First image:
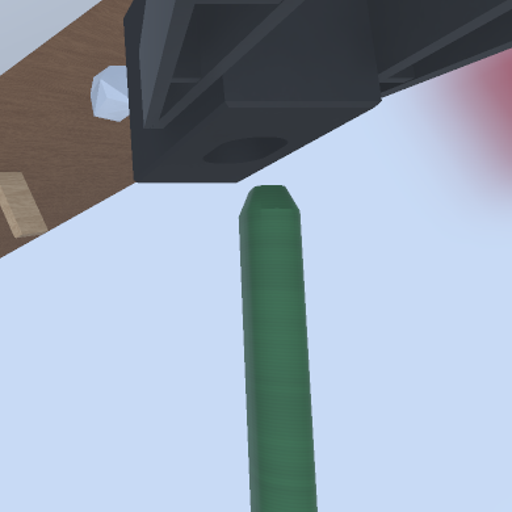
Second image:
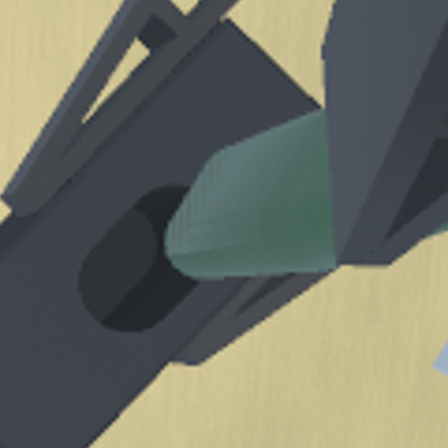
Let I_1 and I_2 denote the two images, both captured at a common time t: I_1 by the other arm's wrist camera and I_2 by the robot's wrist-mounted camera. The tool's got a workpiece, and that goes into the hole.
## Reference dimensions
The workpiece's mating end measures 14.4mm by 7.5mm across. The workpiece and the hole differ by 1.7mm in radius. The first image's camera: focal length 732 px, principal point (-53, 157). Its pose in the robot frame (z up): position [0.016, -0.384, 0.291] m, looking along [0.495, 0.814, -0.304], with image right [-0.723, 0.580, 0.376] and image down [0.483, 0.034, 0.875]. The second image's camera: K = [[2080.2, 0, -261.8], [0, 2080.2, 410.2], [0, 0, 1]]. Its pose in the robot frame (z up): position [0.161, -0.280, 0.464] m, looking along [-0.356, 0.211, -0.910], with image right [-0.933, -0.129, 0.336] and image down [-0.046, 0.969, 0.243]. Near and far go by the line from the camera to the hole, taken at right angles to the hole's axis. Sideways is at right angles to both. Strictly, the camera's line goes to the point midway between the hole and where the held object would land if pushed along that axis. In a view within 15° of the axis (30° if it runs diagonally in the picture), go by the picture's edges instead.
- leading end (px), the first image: (266, 189)
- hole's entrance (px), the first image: (243, 151)
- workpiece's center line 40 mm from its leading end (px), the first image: (280, 459)
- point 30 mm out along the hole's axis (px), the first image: (262, 334)
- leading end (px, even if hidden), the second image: (213, 213)
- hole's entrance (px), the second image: (151, 259)
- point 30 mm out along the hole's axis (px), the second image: (217, 250)
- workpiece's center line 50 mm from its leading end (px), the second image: (323, 187)
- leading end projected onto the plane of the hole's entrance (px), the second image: (195, 217)
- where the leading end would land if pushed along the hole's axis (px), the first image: (261, 140)
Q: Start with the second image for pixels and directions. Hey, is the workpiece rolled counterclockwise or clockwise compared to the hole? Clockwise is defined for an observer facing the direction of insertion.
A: counterclockwise
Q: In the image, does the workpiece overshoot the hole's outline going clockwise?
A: No.
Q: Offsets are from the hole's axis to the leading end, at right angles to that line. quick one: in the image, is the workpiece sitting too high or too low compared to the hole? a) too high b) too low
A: a
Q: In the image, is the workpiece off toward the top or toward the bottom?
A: Top
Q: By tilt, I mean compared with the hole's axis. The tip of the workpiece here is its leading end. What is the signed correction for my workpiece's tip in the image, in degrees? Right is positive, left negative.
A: -3°
